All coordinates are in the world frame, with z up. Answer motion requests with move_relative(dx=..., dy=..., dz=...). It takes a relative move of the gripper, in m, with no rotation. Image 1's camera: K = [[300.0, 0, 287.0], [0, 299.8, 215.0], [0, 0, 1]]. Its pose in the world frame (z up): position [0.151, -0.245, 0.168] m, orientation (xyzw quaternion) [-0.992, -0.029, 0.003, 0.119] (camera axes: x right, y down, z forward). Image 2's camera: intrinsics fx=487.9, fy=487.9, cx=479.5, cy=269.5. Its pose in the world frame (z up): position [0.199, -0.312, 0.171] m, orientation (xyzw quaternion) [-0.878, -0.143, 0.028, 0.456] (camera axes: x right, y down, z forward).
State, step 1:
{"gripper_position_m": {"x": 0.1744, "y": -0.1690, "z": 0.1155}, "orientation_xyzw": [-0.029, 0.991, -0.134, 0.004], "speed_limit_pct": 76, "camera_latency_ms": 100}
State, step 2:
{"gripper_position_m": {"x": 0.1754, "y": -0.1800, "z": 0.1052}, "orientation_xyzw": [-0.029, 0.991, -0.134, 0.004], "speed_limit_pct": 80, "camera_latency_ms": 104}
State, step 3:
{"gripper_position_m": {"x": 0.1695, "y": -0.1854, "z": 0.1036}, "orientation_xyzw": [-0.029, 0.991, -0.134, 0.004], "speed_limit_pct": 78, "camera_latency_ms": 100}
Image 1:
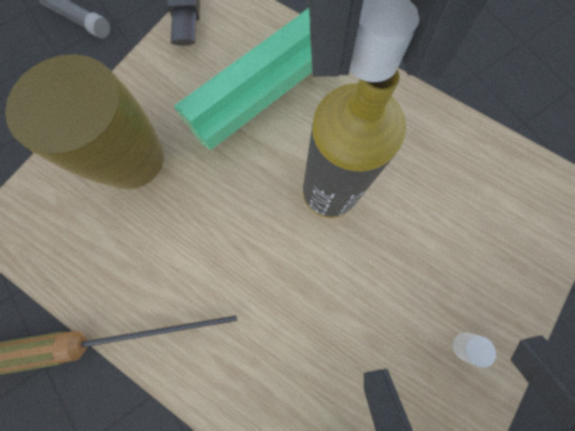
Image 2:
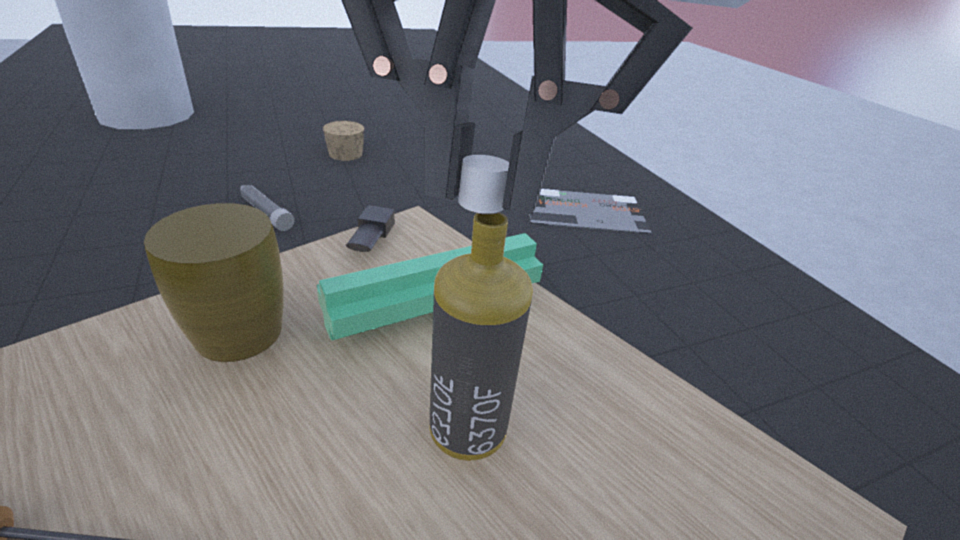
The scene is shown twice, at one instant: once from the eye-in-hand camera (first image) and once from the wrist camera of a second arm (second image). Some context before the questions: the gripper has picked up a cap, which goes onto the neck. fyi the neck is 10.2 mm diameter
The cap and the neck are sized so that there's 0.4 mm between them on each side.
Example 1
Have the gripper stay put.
move_relative(dx=0.0000, dy=0.0000, dz=0.0000)

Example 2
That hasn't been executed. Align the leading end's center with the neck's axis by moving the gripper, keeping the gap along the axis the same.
move_relative(dx=0.0036, dy=-0.0014, dz=0.0000)

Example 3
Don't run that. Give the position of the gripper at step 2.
{"x": 0.1754, "y": -0.1800, "z": 0.1052}
